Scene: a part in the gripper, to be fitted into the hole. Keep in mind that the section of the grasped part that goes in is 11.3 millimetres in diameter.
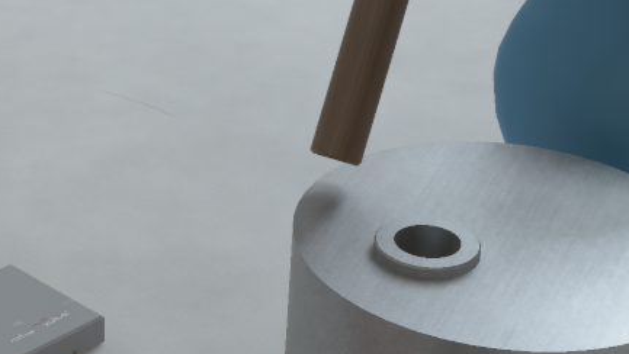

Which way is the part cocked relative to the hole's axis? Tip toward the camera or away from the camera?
toward
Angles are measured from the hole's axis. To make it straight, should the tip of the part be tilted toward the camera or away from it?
The tip should be tilted 28° away from the camera.
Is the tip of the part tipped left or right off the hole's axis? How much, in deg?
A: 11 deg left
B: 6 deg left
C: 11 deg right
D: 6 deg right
A
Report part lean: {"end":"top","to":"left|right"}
{"end":"top","to":"right"}
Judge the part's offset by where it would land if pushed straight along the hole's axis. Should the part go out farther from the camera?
No
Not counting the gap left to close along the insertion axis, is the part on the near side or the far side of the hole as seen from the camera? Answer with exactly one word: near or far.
far
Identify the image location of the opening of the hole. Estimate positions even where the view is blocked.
(427, 241)
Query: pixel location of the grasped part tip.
(334, 159)
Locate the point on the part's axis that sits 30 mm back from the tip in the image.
(374, 24)
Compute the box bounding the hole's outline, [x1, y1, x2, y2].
[393, 224, 461, 258]
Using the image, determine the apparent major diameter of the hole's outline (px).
68 px
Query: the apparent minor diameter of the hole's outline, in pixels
33 px
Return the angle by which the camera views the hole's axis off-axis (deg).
61 deg
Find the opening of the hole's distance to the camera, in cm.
40.1 cm
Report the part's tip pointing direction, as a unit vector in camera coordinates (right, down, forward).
[-0.28, 0.96, -0.01]
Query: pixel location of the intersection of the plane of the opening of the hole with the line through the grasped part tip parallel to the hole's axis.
(333, 176)
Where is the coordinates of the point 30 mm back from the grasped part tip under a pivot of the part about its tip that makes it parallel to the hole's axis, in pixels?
(343, 30)
